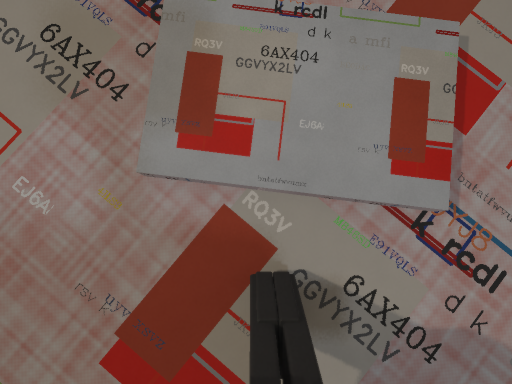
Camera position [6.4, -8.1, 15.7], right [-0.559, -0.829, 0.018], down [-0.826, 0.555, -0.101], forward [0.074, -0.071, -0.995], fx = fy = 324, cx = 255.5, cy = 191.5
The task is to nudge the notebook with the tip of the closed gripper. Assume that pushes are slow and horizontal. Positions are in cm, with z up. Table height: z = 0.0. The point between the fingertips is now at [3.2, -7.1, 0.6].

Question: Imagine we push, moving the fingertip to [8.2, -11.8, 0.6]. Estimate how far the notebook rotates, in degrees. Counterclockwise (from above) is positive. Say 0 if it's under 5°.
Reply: 0
